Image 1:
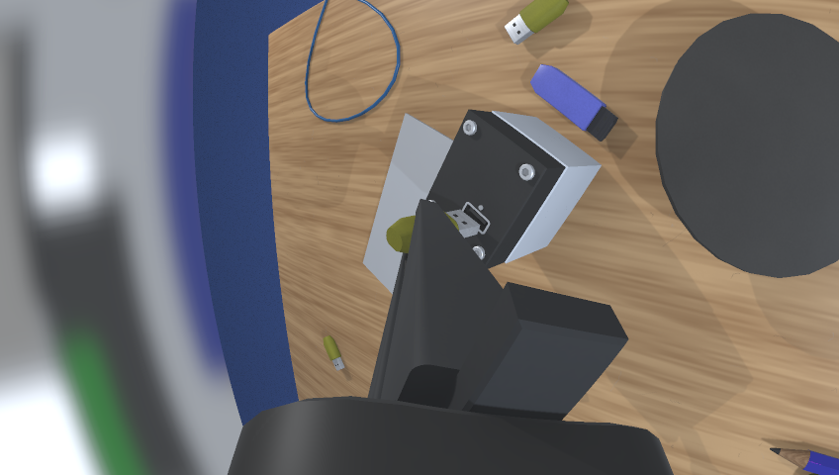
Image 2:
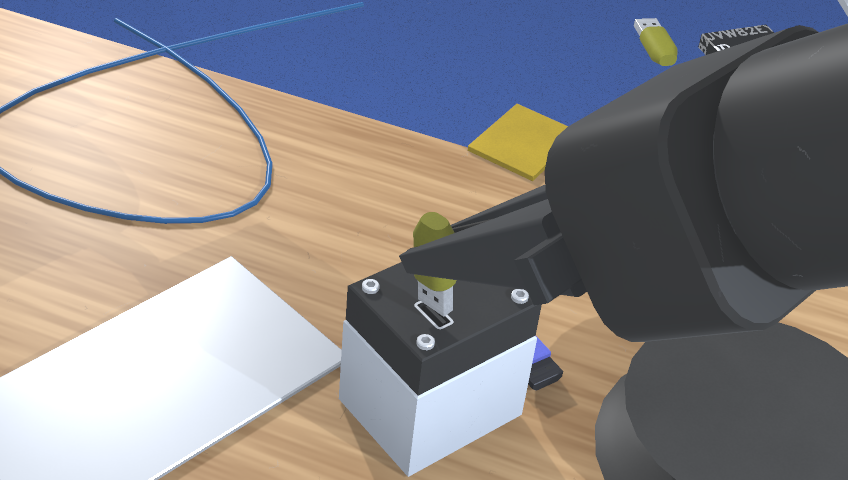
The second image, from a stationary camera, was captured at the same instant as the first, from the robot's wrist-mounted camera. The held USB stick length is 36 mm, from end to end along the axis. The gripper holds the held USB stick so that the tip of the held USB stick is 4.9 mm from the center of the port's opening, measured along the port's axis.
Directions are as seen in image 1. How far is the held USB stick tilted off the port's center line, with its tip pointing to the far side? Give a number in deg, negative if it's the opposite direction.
-6

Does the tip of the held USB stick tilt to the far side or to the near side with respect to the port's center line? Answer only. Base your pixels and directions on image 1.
Near side

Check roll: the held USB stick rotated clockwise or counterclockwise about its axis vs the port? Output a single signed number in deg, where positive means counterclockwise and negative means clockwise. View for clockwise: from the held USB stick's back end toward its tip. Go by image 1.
8

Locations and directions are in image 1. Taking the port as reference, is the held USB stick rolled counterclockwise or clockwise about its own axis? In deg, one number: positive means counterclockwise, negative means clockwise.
8
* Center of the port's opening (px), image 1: (475, 217)
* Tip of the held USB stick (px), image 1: (468, 221)
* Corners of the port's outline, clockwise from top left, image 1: (467, 203), (488, 222), (482, 232), (462, 212)
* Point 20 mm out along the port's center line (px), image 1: (442, 225)
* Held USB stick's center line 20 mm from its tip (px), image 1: (430, 230)
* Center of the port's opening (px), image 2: (433, 313)
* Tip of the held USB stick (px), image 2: (435, 304)
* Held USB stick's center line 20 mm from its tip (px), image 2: (435, 259)
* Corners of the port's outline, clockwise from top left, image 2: (416, 305), (428, 299), (451, 321), (439, 327)
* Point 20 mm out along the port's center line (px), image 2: (439, 269)
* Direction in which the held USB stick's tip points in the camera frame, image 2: [0.01, 0.76, 0.65]
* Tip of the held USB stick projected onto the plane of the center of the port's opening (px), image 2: (434, 315)
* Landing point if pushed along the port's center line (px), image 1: (476, 219)

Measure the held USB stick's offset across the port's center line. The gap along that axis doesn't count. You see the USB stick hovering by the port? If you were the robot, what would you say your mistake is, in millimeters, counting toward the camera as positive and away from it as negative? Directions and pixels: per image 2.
+0.9 mm

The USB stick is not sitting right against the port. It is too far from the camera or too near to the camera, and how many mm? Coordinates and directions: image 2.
Too near to the camera, by 0.9 mm.
